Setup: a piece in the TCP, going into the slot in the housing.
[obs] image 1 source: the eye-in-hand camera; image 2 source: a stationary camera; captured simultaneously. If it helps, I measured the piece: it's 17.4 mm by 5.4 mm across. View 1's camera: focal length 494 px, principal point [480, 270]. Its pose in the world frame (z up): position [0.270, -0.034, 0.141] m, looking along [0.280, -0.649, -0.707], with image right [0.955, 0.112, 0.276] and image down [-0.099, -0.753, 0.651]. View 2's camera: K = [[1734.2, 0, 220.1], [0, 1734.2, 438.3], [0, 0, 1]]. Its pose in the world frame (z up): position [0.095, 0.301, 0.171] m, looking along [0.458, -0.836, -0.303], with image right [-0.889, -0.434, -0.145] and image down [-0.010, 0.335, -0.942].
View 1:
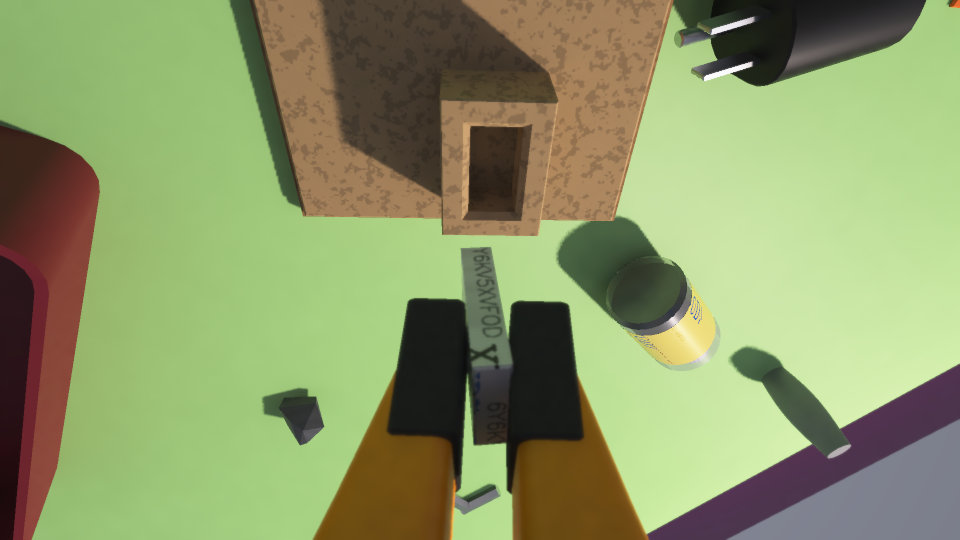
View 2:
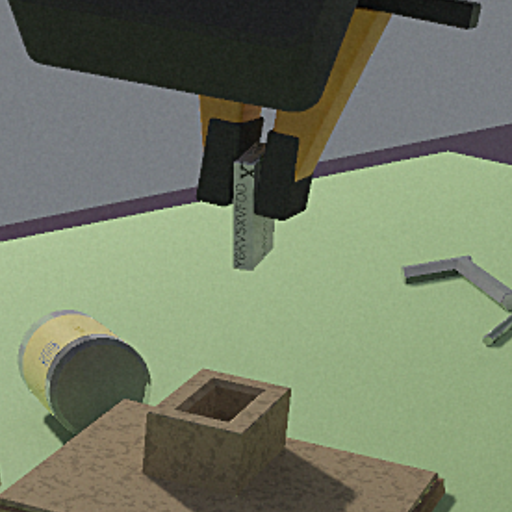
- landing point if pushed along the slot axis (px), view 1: [472, 170]
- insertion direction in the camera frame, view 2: [-0.09, 0.92, 0.39]
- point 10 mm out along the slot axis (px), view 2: [224, 365]
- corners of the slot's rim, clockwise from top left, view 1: [470, 129], [524, 130], [515, 215], [468, 215]
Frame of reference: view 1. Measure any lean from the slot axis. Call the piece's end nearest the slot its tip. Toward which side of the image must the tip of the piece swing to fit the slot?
Right
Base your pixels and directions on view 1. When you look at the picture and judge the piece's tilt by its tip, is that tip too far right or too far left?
The tip is too far left.
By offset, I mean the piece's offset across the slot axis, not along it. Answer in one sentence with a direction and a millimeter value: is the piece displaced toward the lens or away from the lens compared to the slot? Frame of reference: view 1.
It is displaced 1.9 mm toward the lens.
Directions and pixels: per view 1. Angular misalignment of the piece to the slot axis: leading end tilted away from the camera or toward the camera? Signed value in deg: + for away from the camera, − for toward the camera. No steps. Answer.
5
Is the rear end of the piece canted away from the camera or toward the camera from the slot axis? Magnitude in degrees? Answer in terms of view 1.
toward, 5°
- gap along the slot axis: 41.4 mm
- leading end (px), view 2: [253, 258]
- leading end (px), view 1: [476, 284]
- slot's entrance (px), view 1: [494, 175]
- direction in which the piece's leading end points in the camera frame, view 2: [0.00, 0.89, 0.46]
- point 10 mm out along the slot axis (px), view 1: [496, 197]
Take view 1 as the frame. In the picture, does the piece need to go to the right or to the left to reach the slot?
It needs to go to the right.
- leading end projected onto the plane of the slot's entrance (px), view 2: [238, 405]
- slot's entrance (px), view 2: [221, 399]
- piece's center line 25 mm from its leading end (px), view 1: [489, 388]
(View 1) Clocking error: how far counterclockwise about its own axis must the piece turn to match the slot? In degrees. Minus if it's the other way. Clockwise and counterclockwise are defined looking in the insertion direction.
-2
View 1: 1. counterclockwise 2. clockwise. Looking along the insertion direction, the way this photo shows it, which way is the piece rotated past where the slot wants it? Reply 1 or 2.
1
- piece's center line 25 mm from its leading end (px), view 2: [254, 166]
